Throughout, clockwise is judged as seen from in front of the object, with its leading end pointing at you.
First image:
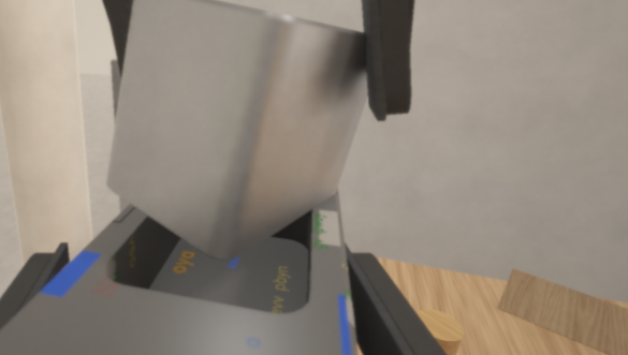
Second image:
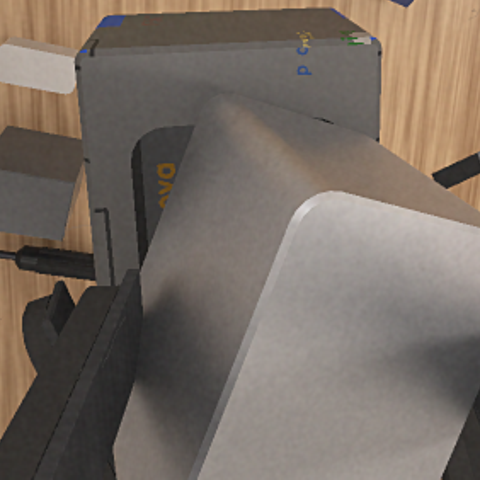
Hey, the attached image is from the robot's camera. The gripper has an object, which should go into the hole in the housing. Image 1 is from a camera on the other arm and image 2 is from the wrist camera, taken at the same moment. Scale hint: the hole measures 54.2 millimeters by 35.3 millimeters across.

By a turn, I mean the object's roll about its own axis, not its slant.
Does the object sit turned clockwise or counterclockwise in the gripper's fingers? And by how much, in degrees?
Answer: counterclockwise, 23 deg
